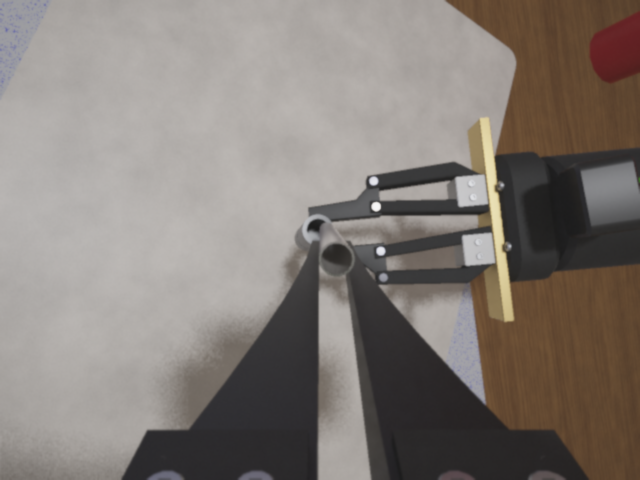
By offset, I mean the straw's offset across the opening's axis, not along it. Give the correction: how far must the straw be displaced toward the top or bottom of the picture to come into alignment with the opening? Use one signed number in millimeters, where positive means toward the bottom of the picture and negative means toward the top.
-0.8 mm
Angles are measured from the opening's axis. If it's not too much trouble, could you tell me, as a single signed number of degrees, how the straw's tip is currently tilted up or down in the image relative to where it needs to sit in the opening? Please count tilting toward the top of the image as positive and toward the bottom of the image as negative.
+8.6°
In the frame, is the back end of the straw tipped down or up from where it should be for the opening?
down
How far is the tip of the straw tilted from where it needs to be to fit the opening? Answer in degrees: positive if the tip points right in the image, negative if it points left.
+8.0°
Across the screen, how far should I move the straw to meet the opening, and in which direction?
2.8 mm to the left
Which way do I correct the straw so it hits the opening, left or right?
left
